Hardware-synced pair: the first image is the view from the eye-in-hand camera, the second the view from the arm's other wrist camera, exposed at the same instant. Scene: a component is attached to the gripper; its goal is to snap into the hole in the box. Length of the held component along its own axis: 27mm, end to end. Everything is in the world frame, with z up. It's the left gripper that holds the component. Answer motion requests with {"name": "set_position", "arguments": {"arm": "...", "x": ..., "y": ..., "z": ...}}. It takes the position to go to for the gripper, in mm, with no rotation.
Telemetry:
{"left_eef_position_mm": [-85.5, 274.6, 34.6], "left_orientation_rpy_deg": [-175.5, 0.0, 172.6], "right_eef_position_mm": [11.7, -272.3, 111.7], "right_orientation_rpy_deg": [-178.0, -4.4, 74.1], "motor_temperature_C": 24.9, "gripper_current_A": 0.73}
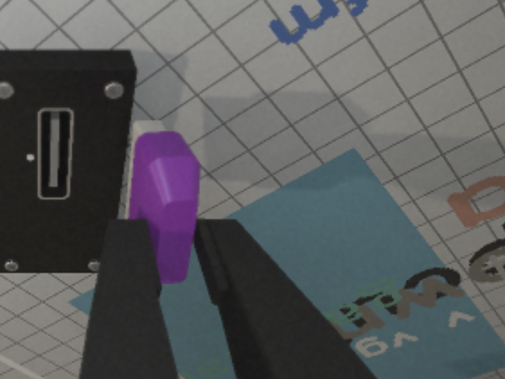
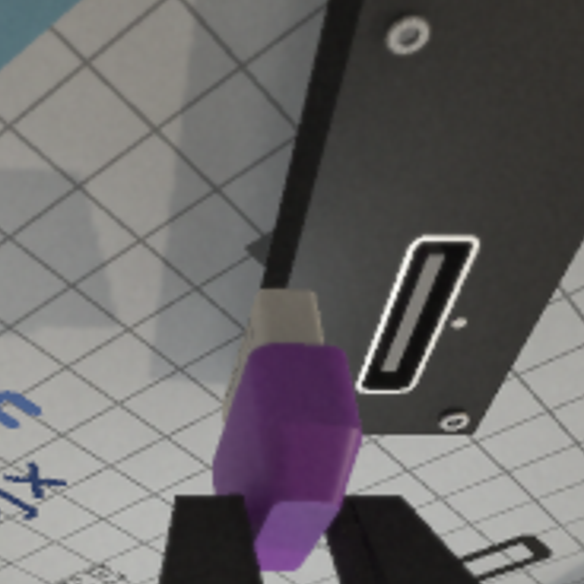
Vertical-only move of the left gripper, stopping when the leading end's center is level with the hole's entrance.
{"name": "set_position", "arguments": {"arm": "left", "x": -85.5, "y": 274.6, "z": 28.5}}
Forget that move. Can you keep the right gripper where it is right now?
{"name": "set_position", "arguments": {"arm": "right", "x": 11.7, "y": -272.3, "z": 111.7}}
